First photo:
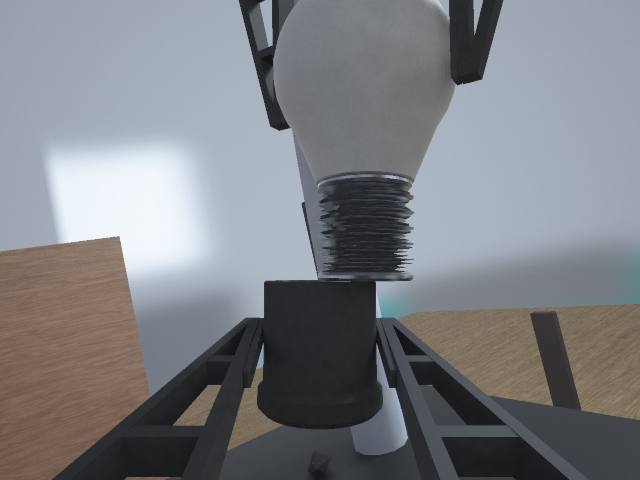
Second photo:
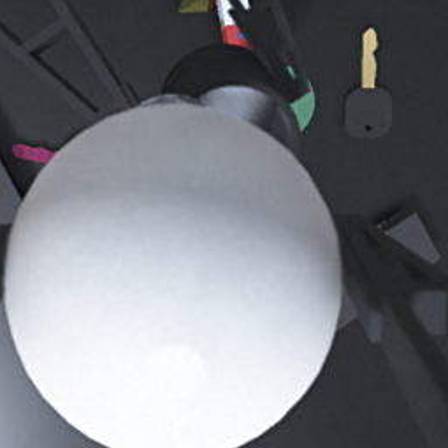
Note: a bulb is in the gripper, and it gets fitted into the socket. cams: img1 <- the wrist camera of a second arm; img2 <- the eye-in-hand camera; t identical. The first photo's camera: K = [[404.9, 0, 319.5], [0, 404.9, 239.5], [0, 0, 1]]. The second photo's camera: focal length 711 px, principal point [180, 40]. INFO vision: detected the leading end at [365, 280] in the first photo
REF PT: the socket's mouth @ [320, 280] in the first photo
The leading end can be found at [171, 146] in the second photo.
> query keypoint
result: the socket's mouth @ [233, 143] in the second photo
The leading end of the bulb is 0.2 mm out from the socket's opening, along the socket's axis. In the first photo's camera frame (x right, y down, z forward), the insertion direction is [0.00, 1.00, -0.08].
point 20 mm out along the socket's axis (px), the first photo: [320, 210]
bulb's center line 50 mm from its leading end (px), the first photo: [363, 96]
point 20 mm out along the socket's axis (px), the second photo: [243, 176]
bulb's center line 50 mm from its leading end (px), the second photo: [173, 249]
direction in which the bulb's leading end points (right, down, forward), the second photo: [-0.02, -0.18, 0.98]
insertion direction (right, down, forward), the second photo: [-0.02, -0.18, 0.98]
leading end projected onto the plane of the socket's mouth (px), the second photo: [171, 145]
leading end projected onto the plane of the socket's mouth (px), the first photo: [365, 281]
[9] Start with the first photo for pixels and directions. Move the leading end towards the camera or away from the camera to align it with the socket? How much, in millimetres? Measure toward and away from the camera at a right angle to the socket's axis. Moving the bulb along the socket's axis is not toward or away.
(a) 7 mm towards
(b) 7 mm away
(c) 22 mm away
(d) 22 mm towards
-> b
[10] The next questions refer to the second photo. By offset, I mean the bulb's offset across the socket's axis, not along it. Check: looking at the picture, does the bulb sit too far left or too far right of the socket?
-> Too far left
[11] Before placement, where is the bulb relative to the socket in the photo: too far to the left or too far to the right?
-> It's too far to the left.
